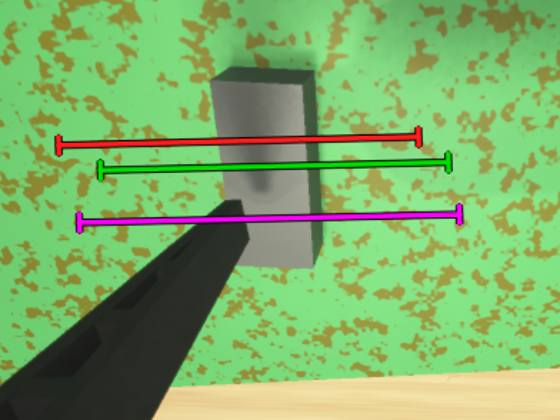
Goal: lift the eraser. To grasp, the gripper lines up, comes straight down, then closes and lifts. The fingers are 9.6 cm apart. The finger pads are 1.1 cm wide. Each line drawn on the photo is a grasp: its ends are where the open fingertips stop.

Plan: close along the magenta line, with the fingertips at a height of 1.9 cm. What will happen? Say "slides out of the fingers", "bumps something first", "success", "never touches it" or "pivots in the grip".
never touches it
